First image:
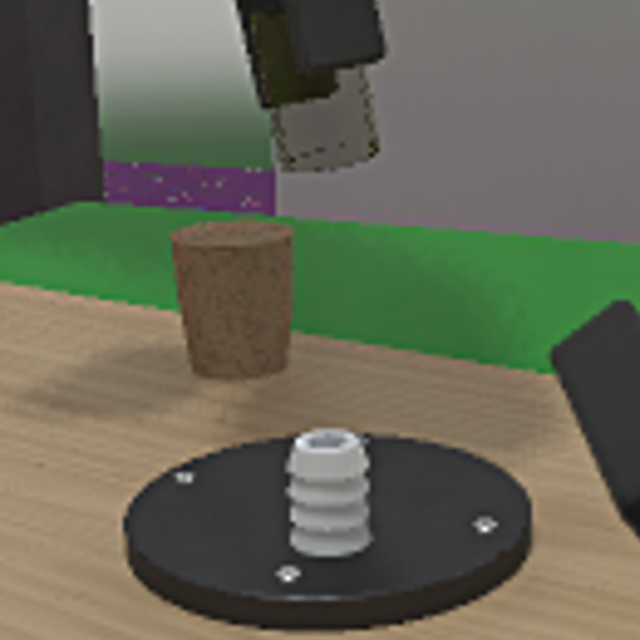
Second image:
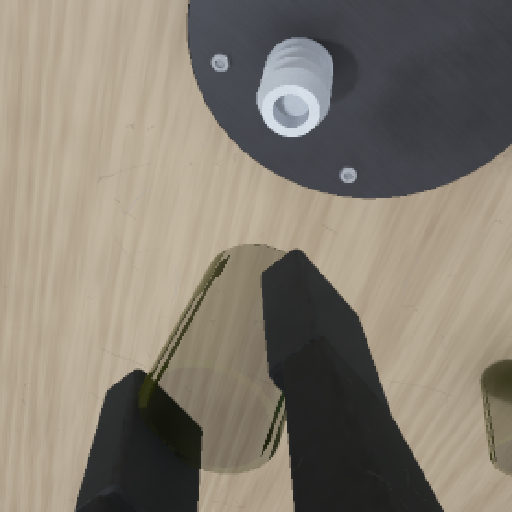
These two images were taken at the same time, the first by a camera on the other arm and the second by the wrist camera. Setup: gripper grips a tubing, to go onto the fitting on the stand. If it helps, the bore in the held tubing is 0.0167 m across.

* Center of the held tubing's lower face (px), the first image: (331, 158)
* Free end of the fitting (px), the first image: (327, 441)
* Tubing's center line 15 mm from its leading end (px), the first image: (315, 78)
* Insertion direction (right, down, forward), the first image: [0.04, 0.96, 0.28]
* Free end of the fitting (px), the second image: (290, 111)
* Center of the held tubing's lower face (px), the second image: (261, 294)
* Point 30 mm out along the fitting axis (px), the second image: (274, 189)
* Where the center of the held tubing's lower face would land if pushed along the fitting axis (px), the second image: (294, 121)
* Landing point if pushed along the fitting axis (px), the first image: (340, 441)

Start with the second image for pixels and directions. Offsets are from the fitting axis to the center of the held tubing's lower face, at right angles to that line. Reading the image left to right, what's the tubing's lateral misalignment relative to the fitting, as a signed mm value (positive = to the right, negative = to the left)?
+1 mm

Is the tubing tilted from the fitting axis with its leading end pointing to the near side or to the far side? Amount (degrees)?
Far side, 6°

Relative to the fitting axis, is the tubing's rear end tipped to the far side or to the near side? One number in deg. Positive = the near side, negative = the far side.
6

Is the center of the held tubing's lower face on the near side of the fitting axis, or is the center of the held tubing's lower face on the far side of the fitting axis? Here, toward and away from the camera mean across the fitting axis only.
Far side

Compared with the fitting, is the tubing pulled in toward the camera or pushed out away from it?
Pushed out

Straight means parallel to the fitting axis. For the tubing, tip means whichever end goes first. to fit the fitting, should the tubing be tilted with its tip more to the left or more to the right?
left
